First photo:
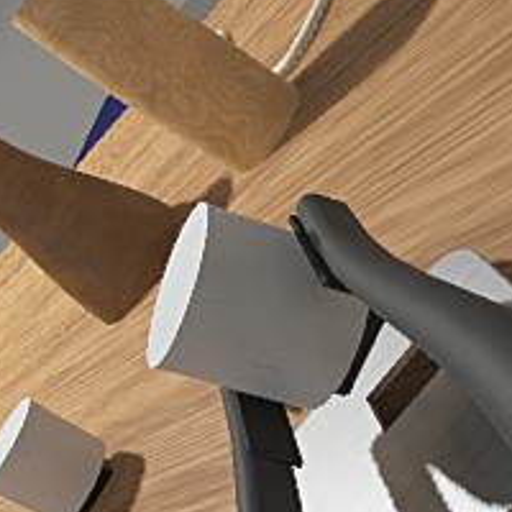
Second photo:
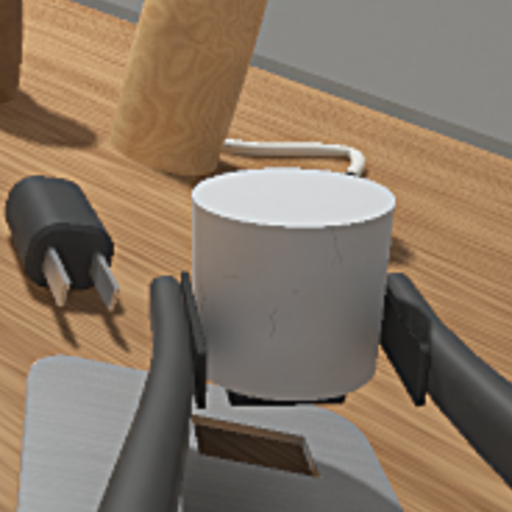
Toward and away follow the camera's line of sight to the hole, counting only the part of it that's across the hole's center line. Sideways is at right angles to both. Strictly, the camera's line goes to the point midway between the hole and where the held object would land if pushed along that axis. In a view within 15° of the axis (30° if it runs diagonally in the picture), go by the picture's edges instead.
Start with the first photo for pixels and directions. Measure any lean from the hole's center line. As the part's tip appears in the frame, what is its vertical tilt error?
Tip tilted up
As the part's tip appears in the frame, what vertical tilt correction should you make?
Tip tilted down
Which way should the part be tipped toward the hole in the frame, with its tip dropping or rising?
dropping
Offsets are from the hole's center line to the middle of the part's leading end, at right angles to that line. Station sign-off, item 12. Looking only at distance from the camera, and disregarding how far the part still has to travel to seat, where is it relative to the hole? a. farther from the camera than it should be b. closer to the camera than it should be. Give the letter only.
b
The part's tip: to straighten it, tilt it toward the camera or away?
Away, by 4°.
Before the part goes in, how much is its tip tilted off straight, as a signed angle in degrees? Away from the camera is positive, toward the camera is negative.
-4°
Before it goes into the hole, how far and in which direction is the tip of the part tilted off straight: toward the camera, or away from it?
4° toward the camera
